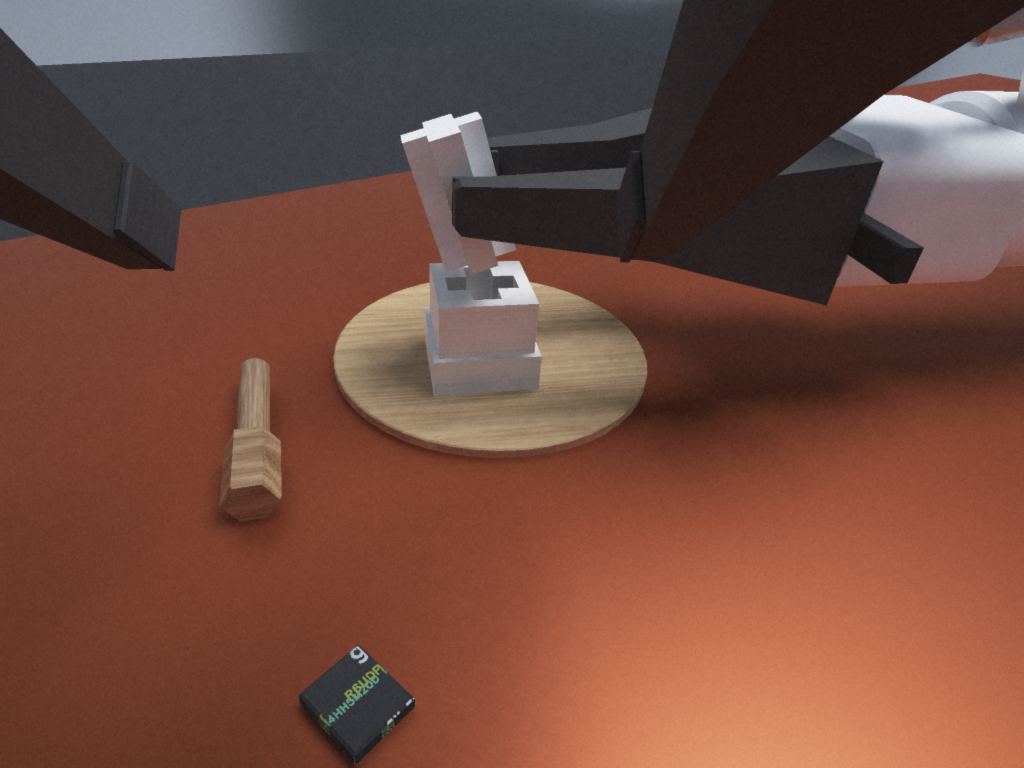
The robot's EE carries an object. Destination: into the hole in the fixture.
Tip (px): (479, 255)
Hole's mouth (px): (481, 282)
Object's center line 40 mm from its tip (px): (440, 127)
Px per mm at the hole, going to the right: 3.1
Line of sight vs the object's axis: 66.0°
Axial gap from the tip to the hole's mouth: 10 mm
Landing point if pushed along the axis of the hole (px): (478, 284)
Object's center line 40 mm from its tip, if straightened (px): (483, 122)

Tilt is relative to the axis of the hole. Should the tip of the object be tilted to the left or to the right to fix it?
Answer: The tip should be tilted to the left.

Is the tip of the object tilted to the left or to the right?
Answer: The tip is tilted to the right.

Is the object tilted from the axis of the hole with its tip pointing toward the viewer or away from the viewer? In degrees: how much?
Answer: Away, 0.9°
